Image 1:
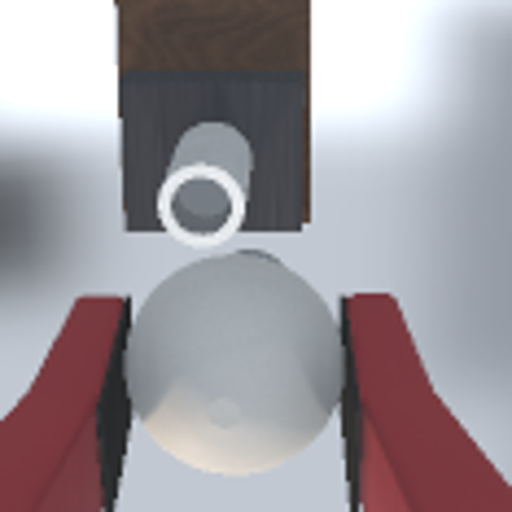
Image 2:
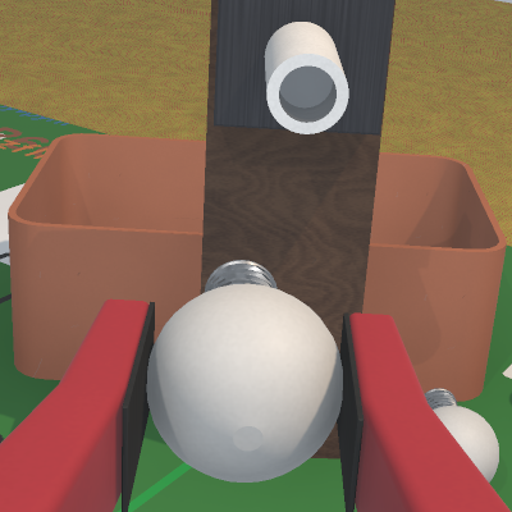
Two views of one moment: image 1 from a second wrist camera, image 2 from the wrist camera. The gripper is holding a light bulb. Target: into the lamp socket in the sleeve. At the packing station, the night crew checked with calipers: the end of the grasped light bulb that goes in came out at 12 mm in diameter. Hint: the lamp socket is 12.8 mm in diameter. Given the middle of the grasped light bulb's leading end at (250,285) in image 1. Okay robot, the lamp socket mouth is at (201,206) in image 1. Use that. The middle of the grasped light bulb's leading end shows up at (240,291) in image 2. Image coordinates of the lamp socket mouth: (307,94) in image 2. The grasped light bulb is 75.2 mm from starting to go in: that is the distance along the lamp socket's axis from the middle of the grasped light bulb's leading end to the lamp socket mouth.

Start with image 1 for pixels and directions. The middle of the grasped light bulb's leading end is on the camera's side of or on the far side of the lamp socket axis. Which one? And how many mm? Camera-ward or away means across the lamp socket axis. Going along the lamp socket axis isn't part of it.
camera's side, 16 mm
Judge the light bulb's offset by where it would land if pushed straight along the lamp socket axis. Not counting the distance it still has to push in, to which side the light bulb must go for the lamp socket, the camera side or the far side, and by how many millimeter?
To the far side, 16 mm.
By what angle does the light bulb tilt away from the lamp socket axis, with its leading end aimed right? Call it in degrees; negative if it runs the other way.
2
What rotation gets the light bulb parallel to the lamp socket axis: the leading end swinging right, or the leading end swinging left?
left
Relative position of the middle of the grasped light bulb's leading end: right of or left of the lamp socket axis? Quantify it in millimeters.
right, 11 mm
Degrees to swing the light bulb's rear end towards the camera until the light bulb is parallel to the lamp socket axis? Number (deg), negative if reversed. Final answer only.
-1
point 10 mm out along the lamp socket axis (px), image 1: (197,222)
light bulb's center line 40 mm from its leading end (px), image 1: (225,408)
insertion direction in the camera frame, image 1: [0.01, -0.37, 0.93]
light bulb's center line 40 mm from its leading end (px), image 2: (247,432)
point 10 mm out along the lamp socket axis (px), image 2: (310,106)
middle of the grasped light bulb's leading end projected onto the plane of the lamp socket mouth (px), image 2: (243,148)
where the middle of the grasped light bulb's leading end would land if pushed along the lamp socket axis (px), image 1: (266,145)
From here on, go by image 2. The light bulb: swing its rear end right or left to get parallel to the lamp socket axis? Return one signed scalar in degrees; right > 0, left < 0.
-1
